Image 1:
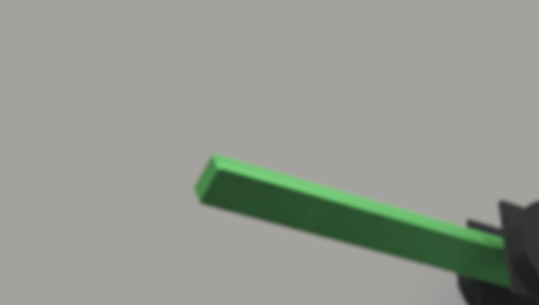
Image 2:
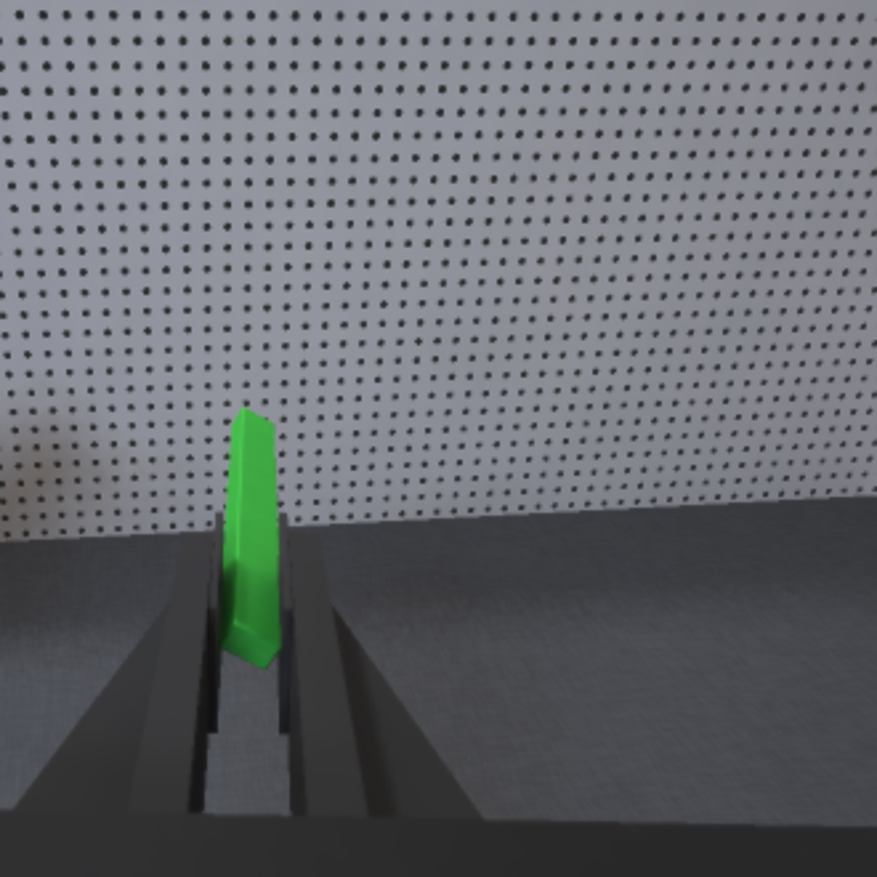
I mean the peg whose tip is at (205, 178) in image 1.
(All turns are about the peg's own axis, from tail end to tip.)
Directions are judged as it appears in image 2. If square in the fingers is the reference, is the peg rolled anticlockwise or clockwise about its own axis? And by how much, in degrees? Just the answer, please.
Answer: clockwise, 30°
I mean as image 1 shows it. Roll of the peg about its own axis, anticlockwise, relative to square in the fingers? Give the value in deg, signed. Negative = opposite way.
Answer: 30
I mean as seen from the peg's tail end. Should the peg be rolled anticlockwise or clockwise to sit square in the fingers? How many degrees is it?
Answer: anticlockwise, 30°
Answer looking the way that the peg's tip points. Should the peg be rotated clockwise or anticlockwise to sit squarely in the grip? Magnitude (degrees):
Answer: anticlockwise, 30°
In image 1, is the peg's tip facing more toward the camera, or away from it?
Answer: toward
